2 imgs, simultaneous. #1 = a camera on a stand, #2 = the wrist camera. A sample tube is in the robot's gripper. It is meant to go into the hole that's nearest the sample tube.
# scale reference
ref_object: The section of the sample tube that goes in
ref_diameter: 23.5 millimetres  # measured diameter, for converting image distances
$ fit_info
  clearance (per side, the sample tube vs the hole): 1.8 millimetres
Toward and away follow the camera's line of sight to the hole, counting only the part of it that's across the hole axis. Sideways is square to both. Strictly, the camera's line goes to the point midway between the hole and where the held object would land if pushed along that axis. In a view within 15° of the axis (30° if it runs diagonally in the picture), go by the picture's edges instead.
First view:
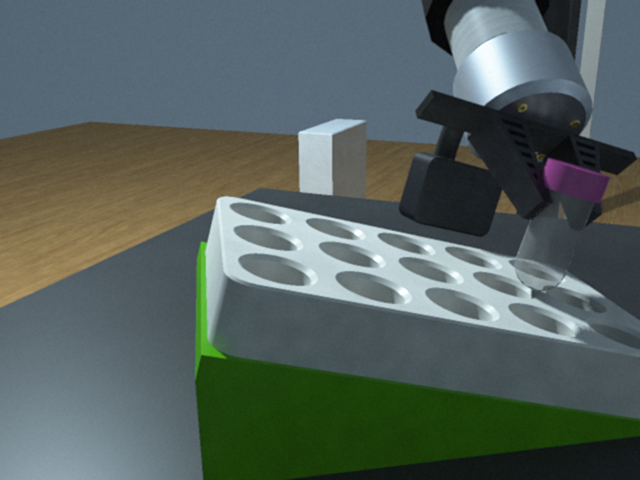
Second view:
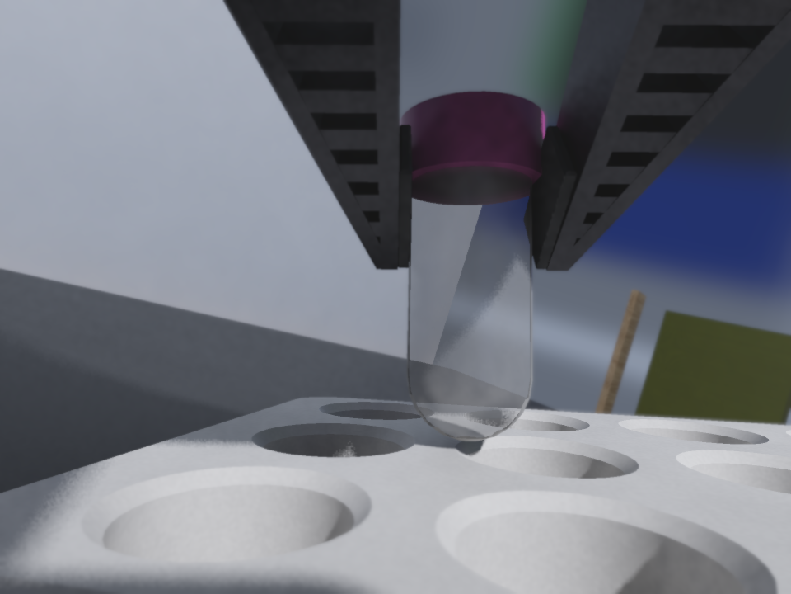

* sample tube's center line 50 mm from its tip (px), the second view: x=470, y=177
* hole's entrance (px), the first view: x=504, y=284

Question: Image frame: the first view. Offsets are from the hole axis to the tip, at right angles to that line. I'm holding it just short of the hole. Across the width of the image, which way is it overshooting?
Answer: To the right.

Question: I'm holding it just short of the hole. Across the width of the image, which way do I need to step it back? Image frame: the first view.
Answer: To the left.
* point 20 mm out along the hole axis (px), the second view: x=544, y=341
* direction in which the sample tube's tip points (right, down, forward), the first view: [-0.27, 0.93, 0.26]
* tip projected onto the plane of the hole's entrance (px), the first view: x=530, y=290
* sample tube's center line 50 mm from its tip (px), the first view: x=570, y=189

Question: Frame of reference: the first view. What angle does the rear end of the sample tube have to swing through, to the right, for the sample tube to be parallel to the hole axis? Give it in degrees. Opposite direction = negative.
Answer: -1
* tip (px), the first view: x=531, y=288

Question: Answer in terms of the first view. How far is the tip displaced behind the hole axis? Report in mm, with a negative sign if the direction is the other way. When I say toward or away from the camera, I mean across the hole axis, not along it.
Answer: 5.7
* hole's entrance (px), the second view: x=542, y=453
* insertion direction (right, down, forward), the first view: [-0.25, 0.93, 0.26]
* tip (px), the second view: x=467, y=438
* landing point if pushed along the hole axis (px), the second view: x=467, y=445
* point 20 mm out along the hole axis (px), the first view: x=518, y=245

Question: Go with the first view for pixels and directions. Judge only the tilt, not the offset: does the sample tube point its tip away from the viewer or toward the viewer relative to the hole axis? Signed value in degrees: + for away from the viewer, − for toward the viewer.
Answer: -1

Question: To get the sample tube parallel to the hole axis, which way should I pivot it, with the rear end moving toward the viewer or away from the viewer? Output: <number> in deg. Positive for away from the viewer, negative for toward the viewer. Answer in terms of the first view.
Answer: -1

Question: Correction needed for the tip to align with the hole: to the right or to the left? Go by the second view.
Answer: right

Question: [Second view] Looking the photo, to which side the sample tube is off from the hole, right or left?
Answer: Left
